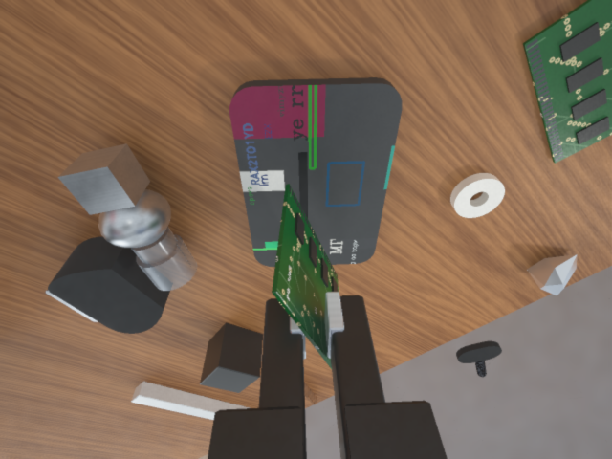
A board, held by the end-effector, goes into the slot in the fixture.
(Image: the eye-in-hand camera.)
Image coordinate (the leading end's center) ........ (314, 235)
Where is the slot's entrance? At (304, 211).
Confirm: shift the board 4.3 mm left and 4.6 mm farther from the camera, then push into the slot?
No. That move goes the wrong way. Swing the board's tail end 4° right, pivoting on its leading end. Twist it 22° clockwise, as seen from its tail end. Move the board 4.3 mm left and 4.6 mm closer to the camera. Then push it straight in.

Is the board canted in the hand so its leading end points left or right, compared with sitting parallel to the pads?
Right

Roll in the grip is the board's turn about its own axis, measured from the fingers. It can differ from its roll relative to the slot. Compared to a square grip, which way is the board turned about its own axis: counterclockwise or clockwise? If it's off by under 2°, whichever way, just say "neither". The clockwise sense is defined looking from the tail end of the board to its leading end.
Counterclockwise
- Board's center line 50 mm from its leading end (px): (314, 332)
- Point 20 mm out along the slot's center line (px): (305, 239)
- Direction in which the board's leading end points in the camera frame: [0.02, -0.66, 0.75]

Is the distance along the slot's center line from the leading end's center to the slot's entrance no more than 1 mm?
No
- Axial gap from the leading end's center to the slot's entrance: 12.6 mm
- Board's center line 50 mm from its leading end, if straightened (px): (323, 332)
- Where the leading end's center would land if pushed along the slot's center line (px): (313, 218)
